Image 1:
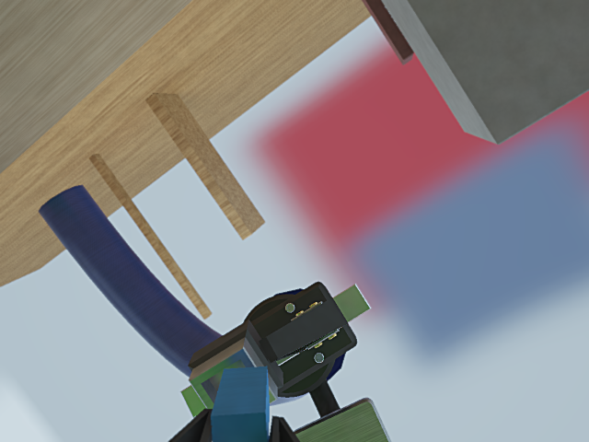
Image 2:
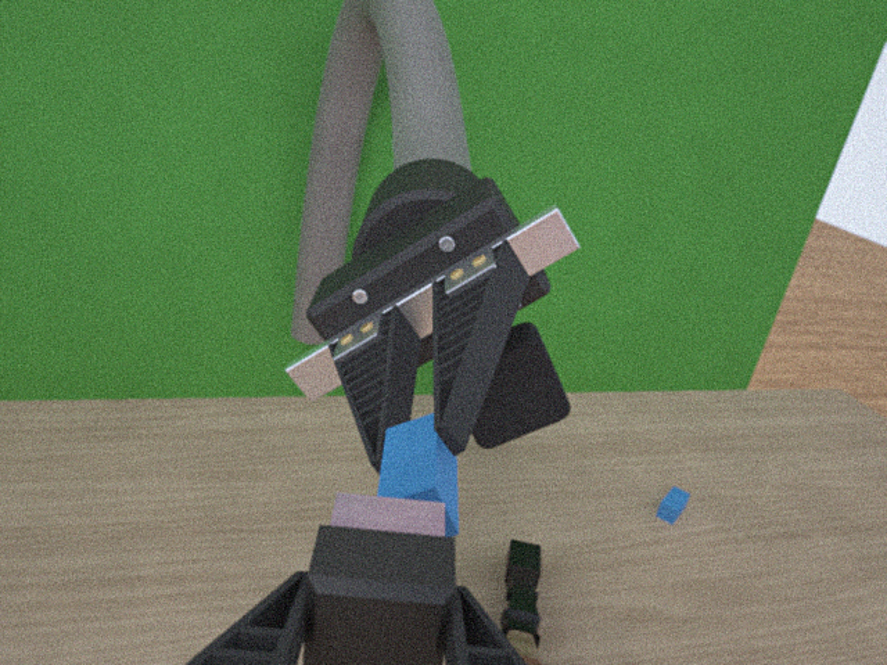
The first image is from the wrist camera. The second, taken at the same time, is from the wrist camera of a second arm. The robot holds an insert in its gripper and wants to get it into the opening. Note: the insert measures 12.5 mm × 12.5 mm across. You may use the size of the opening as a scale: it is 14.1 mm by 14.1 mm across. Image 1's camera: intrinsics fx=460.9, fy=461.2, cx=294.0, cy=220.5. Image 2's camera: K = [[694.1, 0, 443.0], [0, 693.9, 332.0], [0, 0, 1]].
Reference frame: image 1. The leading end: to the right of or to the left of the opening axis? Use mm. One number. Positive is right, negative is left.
4.0
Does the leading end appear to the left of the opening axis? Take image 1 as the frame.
no
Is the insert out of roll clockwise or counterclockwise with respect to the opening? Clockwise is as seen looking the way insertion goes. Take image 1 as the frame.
clockwise
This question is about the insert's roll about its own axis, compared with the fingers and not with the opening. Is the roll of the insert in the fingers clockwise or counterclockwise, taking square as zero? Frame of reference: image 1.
counterclockwise
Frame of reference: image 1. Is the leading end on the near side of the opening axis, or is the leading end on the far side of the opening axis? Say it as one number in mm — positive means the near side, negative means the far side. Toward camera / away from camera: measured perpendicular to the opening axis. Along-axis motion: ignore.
4.0
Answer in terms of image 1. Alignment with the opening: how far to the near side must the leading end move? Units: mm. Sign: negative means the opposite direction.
-4.0
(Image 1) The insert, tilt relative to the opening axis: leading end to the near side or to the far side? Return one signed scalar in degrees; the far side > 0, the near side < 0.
0
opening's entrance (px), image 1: [232, 390]
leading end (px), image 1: [246, 388]
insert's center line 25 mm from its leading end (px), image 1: [240, 434]
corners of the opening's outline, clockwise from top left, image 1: [200, 383], [240, 359], [265, 397], [225, 421]
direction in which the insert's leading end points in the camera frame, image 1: [-0.04, -0.07, 1.00]
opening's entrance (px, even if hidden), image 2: [386, 538]
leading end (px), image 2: [417, 520]
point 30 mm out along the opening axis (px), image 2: [396, 447]
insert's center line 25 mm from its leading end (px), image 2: [421, 447]
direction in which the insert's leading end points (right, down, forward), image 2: [0.00, 0.42, -0.91]
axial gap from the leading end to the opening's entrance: 6.3 mm
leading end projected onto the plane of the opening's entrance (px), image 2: [416, 542]
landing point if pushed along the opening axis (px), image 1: [248, 379]
